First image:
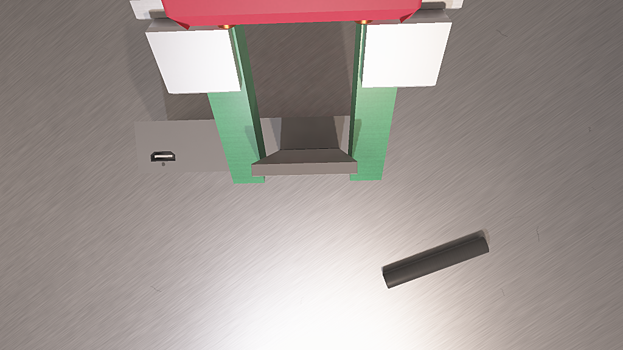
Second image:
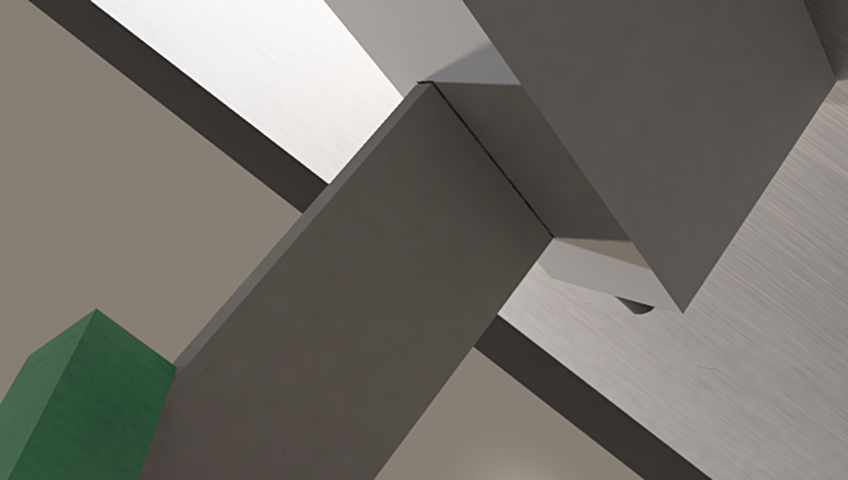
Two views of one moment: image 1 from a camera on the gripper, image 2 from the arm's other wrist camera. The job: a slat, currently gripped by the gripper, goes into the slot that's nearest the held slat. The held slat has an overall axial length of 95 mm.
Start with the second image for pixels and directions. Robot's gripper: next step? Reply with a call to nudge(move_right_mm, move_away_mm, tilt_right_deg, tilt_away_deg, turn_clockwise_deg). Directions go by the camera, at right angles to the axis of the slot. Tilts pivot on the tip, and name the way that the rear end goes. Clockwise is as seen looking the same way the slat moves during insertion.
nudge(0.0, -0.1, 0, 0, 0)
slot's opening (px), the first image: (309, 152)
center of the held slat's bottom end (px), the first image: (309, 152)
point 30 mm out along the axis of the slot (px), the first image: (308, 155)
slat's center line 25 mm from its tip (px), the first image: (308, 155)
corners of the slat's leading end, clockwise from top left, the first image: (279, 149), (339, 148), (339, 155), (280, 157)
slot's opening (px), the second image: (490, 164)
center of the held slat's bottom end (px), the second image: (489, 165)
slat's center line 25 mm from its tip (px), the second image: (398, 278)
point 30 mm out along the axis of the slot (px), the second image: (380, 301)
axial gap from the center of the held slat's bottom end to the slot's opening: 0.2 mm
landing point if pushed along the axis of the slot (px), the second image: (489, 164)
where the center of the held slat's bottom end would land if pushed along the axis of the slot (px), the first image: (309, 152)
